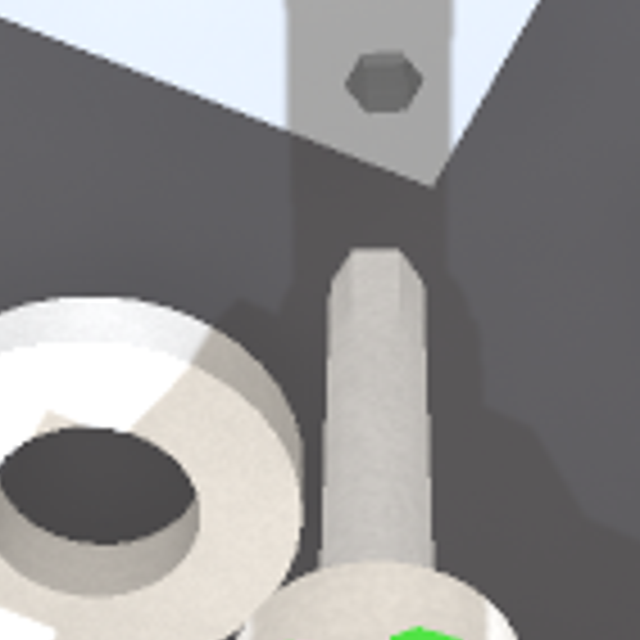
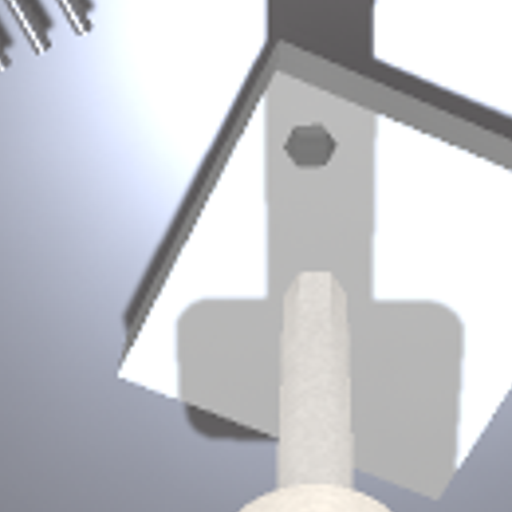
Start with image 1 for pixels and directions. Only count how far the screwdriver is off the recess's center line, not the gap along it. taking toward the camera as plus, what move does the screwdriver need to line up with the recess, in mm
-1.4 mm

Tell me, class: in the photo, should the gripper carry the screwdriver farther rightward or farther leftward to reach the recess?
It should carry it farther rightward.

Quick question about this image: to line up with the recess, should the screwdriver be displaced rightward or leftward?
It should be displaced rightward.
